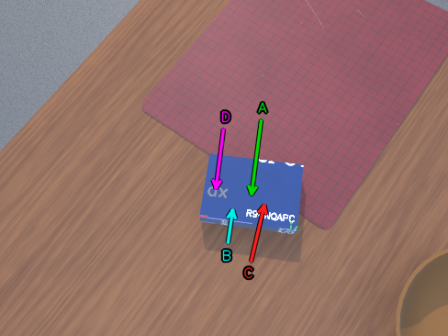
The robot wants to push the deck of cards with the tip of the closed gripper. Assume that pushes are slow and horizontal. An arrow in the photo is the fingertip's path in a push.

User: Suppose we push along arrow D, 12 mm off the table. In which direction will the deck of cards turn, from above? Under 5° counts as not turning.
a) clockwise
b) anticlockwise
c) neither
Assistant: b
